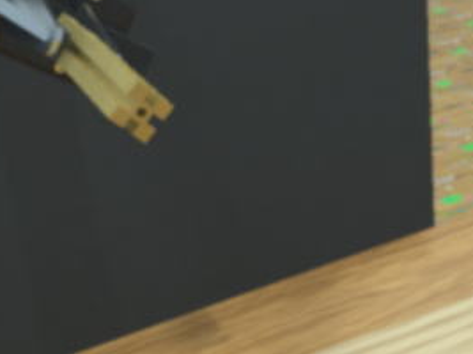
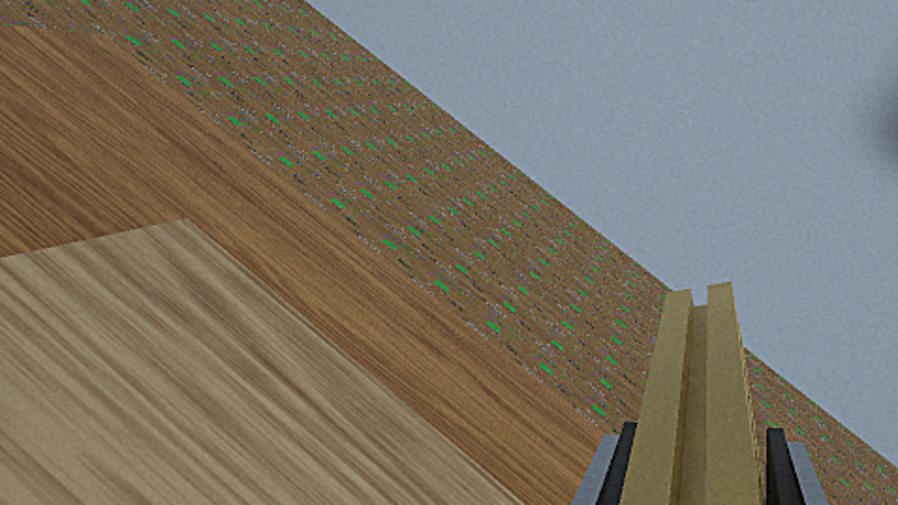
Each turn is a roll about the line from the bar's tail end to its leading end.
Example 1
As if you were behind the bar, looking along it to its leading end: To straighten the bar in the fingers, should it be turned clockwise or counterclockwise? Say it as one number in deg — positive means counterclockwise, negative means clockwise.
-12
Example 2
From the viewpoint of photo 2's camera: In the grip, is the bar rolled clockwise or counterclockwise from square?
Counterclockwise
